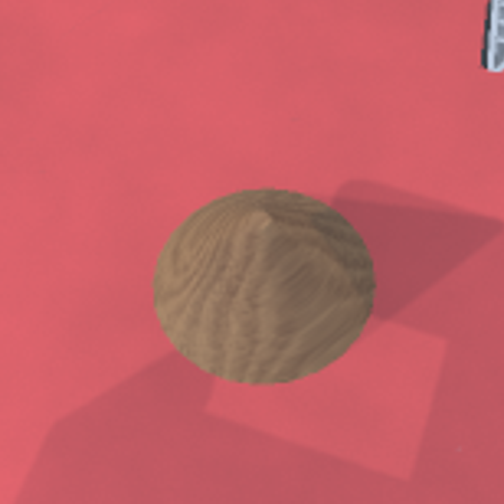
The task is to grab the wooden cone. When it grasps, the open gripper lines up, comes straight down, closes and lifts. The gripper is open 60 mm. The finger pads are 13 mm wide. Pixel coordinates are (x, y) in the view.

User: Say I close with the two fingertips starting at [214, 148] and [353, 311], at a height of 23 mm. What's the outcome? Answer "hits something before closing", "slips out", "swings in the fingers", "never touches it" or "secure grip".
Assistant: slips out
